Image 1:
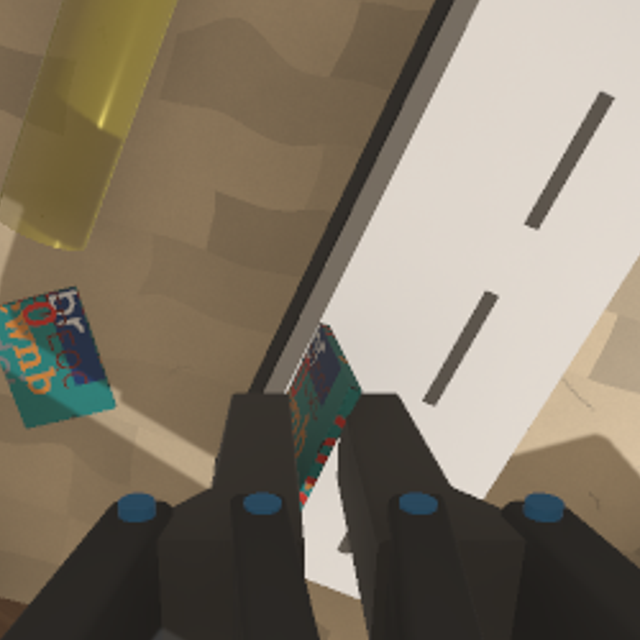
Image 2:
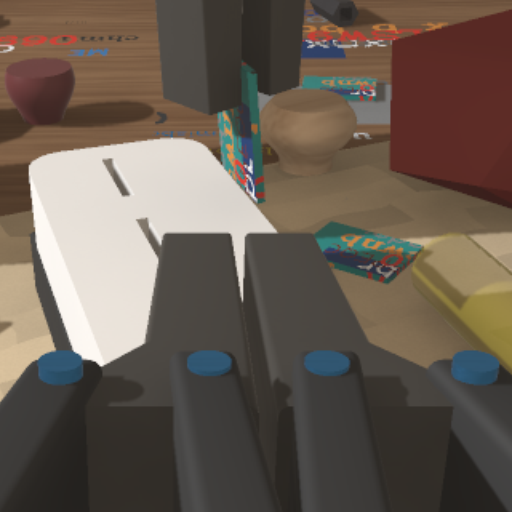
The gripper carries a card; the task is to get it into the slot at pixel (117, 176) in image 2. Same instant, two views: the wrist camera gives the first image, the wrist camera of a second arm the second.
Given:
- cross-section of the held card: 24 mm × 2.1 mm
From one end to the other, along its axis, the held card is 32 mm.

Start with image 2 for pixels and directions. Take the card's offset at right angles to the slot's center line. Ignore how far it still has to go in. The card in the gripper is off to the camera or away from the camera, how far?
To the camera, 13.4 mm.
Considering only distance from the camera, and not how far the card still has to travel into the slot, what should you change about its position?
Move it farther from the camera
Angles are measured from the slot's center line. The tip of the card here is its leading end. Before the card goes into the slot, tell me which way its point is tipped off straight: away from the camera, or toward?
Away
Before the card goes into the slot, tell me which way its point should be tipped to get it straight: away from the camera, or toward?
Toward
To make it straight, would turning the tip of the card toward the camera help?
Yes
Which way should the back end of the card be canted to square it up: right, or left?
It should be canted right.
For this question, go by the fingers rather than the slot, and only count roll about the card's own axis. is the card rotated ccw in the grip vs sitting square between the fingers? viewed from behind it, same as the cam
no
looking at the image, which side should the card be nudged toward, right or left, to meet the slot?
left
